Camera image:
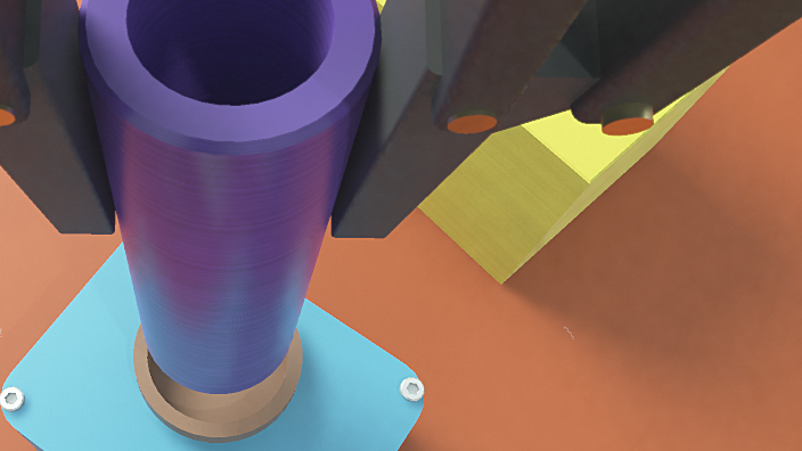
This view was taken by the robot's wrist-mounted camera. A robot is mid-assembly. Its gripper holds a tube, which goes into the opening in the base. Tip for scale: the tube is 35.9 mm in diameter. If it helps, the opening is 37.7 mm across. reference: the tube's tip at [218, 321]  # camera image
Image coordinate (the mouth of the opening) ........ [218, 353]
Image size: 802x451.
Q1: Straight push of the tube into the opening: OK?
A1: Yes. It's lined up and straight, so slide it straight in.

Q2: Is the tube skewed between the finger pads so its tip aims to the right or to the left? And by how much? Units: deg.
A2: left, 0.1°

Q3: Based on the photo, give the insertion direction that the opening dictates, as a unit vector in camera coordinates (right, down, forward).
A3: [-0.02, 0.35, 0.94]

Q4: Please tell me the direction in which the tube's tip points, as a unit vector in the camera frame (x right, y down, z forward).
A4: [-0.02, 0.35, 0.94]

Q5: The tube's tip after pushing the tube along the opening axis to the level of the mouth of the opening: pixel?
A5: [217, 352]

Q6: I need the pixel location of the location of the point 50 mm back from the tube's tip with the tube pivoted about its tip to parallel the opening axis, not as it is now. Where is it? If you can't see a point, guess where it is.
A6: [222, 224]

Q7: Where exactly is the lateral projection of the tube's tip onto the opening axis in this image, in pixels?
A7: [219, 321]
